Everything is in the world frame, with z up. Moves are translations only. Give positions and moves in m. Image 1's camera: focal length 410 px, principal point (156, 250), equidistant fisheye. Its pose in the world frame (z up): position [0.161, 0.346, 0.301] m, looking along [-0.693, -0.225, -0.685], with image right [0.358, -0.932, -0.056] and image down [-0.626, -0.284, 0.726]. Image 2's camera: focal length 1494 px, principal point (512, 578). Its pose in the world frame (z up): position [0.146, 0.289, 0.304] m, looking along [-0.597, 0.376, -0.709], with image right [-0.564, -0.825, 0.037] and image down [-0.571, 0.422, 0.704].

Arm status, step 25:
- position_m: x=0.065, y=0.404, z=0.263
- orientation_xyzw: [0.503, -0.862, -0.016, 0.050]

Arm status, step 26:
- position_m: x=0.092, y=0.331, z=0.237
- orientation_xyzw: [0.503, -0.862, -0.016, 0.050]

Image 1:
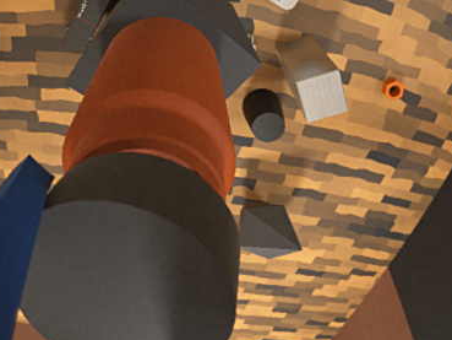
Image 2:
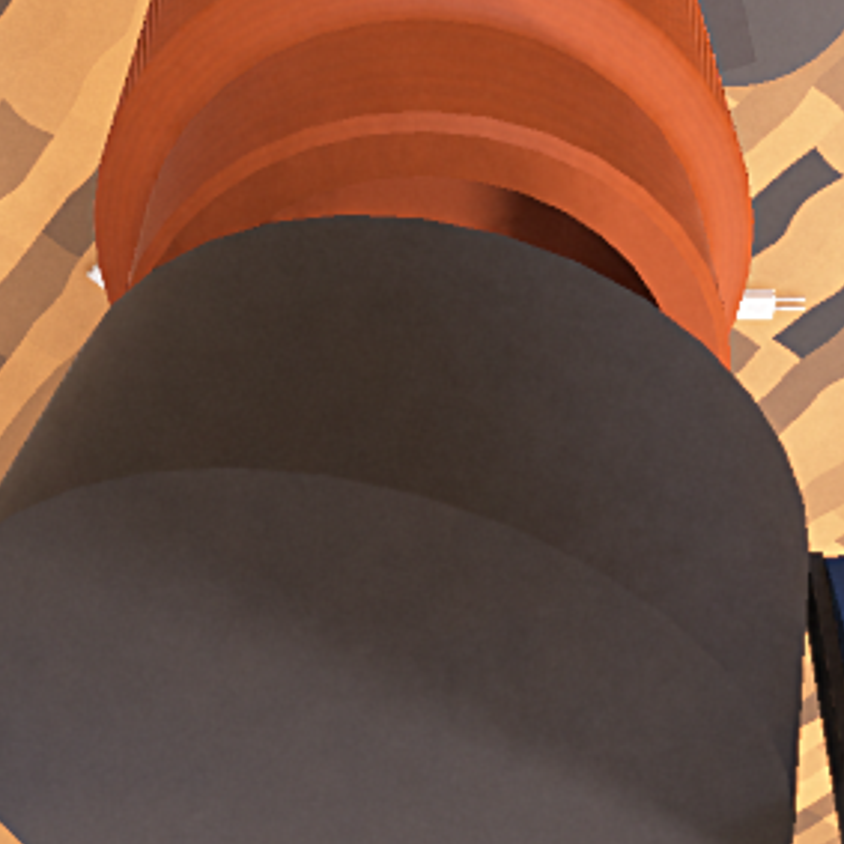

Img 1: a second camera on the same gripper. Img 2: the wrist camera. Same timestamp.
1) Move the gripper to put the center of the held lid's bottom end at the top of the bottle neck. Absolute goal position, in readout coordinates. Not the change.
x=0.092, y=0.331, z=0.223
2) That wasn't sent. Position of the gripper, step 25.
x=0.065, y=0.404, z=0.263
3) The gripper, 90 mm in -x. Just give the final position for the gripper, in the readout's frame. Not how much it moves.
x=0.002, y=0.331, z=0.237
